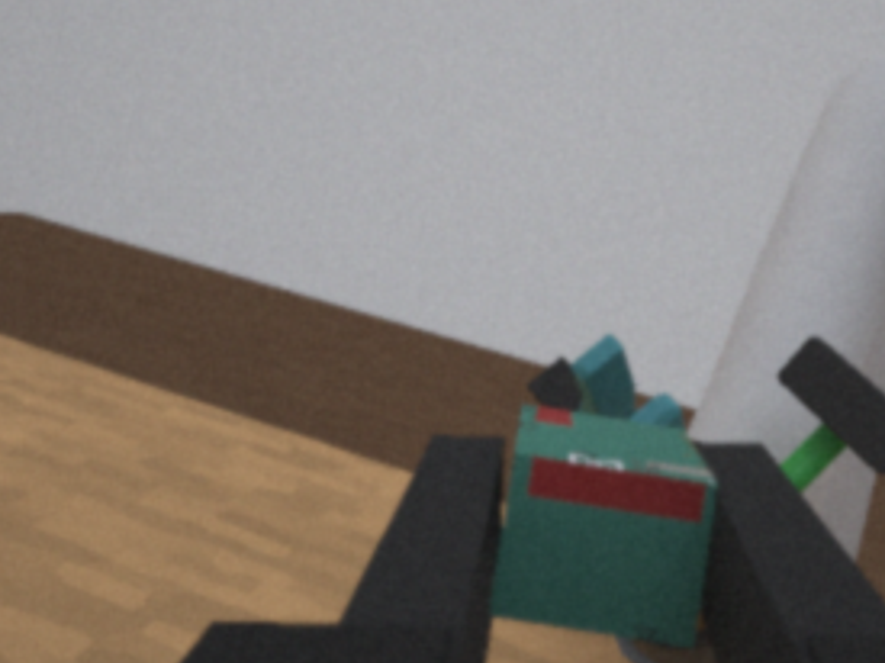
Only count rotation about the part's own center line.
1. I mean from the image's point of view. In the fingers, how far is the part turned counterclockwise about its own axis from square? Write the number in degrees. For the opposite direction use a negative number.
-7
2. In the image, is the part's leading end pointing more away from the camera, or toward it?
Away
